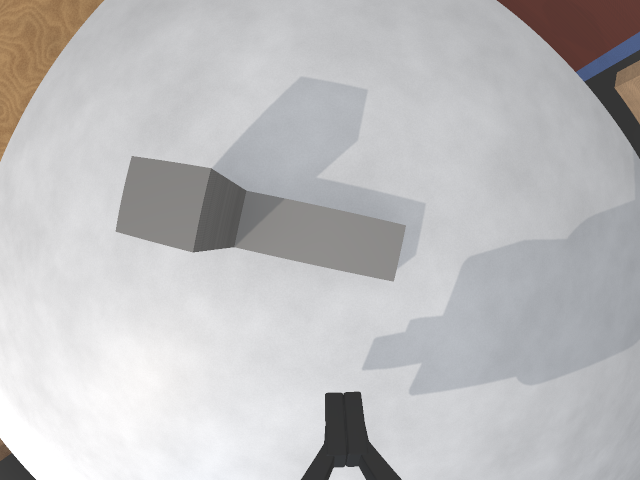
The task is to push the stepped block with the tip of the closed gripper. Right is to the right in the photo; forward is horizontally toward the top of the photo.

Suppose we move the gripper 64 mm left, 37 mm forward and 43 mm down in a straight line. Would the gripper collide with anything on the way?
Yes
